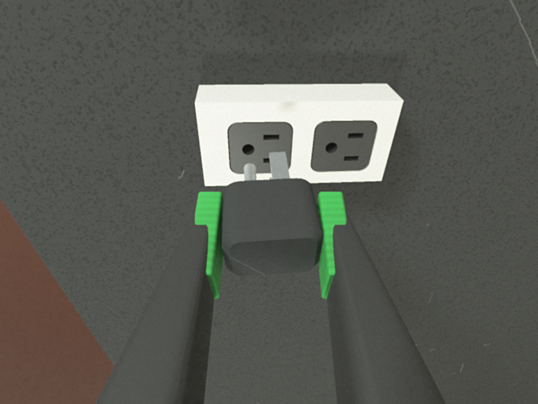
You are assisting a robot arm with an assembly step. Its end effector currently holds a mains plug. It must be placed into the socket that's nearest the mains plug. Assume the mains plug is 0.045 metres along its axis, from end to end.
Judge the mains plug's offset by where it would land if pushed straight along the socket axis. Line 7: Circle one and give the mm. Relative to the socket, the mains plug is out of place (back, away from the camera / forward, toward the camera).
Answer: Forward, toward the camera, 7.8 mm

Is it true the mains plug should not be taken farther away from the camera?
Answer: No

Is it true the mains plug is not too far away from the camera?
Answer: Yes

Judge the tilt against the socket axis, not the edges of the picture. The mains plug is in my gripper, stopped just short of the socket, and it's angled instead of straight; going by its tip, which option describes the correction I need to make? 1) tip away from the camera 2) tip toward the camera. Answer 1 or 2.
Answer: 1
